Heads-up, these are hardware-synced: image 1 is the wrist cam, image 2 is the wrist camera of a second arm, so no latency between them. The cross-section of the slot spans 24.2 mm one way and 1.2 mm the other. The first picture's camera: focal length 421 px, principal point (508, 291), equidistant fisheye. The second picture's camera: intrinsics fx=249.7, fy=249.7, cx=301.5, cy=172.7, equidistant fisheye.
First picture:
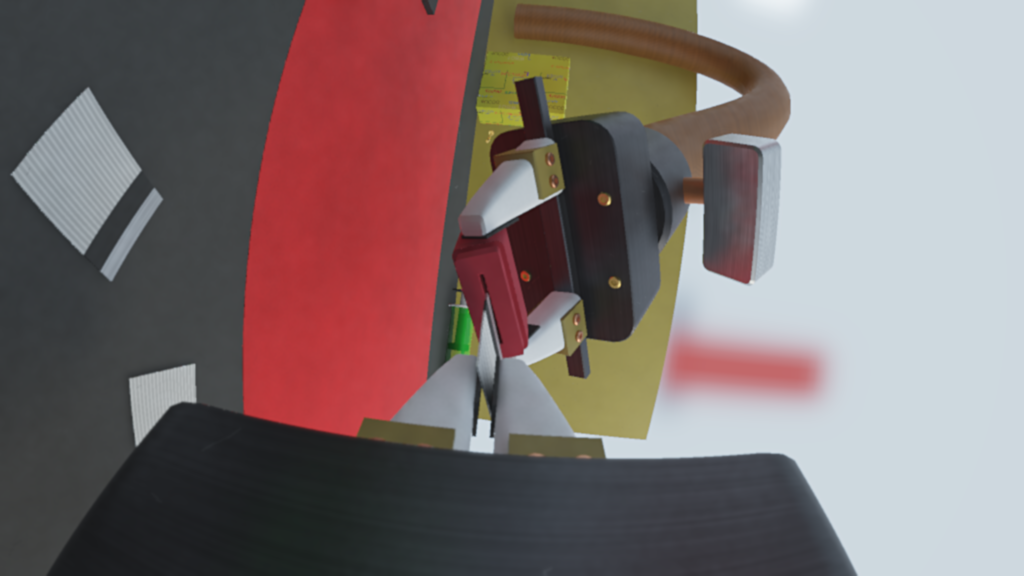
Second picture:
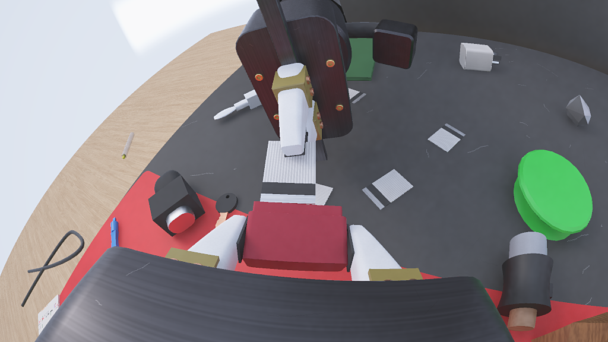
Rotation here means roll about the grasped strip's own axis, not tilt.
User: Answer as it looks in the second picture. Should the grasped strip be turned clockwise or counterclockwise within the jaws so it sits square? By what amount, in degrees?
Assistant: Counterclockwise, 15 degrees

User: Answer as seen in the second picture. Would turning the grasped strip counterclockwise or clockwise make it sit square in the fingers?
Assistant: Counterclockwise

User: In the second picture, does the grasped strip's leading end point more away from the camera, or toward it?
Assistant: Toward
